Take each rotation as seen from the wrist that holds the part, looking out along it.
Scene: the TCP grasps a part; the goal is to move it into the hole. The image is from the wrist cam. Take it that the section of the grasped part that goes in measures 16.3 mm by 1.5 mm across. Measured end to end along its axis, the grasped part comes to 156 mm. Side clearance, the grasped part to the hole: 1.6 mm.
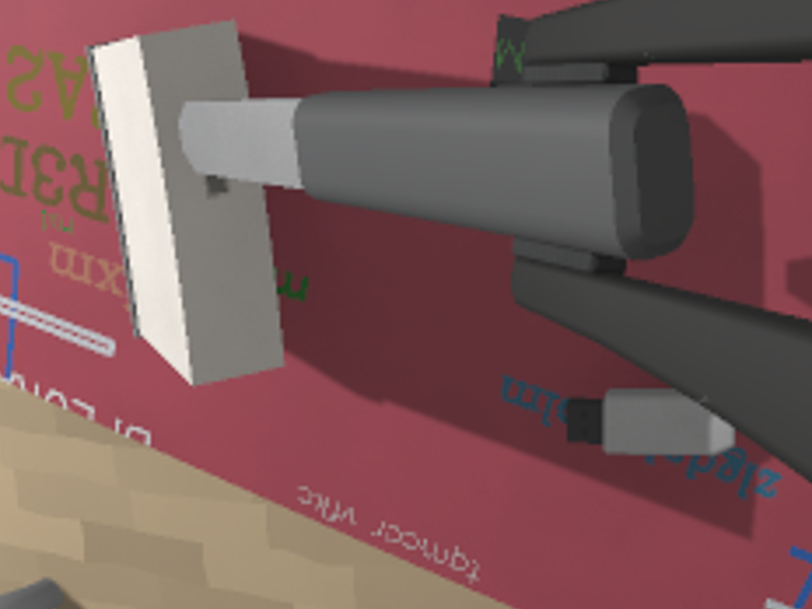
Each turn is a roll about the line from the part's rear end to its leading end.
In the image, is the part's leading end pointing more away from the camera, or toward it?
away
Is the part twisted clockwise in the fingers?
no
